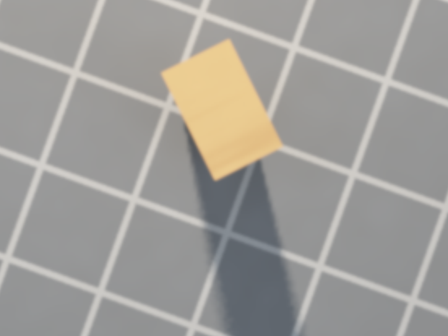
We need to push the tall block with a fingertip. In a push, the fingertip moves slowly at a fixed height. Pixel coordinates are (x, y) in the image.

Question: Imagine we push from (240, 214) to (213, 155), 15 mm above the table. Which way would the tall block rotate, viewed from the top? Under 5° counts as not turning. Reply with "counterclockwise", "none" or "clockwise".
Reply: clockwise
